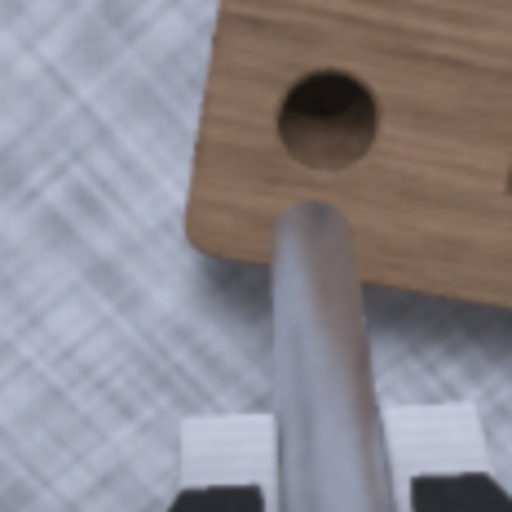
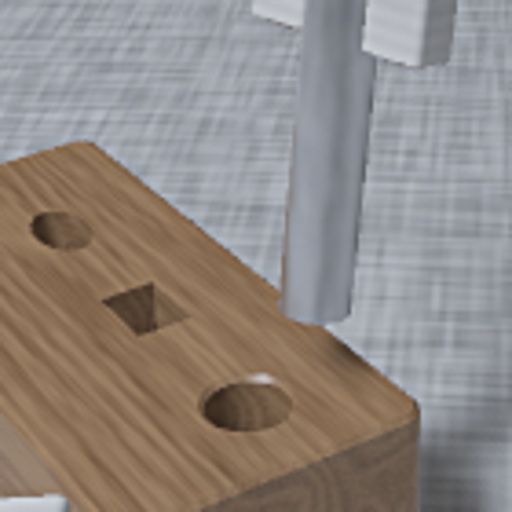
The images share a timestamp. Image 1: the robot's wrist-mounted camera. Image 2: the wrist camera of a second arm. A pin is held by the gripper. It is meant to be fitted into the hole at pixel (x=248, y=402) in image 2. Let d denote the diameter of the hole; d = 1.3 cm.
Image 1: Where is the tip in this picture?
(311, 239)

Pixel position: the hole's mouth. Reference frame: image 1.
(328, 124)

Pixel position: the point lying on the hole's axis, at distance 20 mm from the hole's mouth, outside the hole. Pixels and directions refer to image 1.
(336, 170)

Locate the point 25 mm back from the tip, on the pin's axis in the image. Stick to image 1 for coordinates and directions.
(321, 346)

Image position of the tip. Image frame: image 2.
(314, 308)

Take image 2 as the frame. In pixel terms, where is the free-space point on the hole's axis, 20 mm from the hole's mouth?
(242, 283)

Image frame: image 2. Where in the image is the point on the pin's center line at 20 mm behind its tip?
(327, 178)

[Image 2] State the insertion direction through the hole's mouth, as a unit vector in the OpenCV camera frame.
[-0.03, 0.79, 0.61]

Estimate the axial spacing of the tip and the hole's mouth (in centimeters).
1.20

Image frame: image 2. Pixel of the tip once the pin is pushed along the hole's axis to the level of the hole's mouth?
(316, 377)

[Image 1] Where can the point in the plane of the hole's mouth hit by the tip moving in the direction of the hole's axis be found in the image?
(308, 208)

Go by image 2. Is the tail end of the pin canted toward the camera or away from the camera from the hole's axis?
Away

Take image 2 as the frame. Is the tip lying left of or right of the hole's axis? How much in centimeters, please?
1.01 cm right

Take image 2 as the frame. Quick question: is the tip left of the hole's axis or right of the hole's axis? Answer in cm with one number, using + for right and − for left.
1.01

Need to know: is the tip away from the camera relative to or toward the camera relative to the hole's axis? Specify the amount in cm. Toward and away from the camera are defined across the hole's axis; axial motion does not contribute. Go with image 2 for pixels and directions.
0.56 cm away

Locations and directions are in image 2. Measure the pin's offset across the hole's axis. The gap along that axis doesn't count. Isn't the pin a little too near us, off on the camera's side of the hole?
No
